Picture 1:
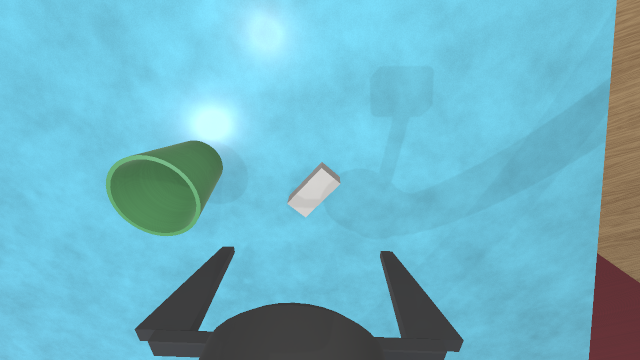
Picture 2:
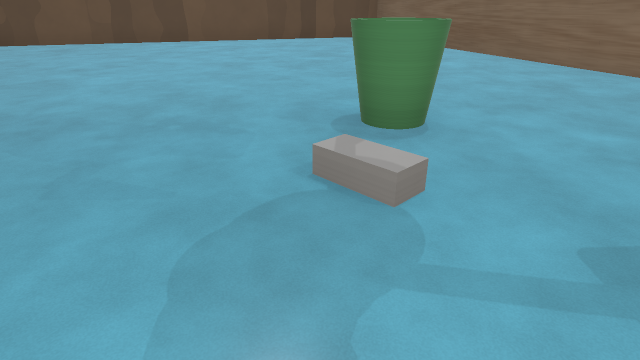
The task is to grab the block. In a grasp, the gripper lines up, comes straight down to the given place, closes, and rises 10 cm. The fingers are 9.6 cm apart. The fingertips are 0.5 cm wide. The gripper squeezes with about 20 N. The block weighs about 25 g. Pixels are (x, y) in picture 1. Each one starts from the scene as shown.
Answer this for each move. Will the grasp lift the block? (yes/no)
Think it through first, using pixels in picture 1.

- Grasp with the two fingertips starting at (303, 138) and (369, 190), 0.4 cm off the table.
Way in: clear.
Between the pads: nothing. They close 0.6 cm to the side of it.
Answer: no

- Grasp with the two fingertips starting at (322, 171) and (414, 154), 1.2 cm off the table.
Way in: a finger hits the block at (316, 172).
Answer: no

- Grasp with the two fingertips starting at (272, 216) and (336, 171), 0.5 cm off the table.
Way in: clear.
The fingers overlap it by 1.3 cm from their tips.
Width at the pads: 5.8 cm
Once gripped, the pads press on it about 10° from head-on.
Weight: about 25 g
Center of mass: (313, 190), 0.1 cm horizontally from the middle of where it's gripped
The pads can hold that.
Answer: yes

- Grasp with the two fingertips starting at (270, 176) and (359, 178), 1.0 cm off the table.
Way in: clear.
The fingers overlap it by 0.8 cm from their tips.
They meet a corner or a slope.
That's too steep for friction to hold.
Answer: no

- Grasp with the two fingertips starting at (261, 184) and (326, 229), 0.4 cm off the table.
Way in: clear.
Between the pads: nothing. They close 0.3 cm to the side of it.
Answer: no

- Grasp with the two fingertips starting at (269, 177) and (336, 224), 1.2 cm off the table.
Way in: clear.
The fingers overlap it by 0.6 cm from their tips.
Width at the pads: 2.6 cm
Once gripped, the pads press on it head-on.
Weight: about 25 g
Center of mass: (313, 190), 1.8 cm horizontally from the middle of where it's gripped
The pads can hold that.
Answer: yes
